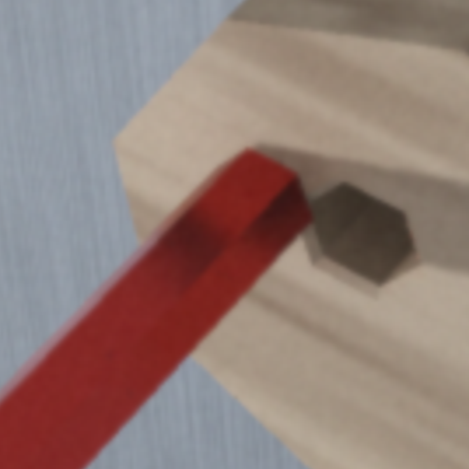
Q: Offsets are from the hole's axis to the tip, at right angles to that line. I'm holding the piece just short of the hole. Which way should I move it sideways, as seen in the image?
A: Right.

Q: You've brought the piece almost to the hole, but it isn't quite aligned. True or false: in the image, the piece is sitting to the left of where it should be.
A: True
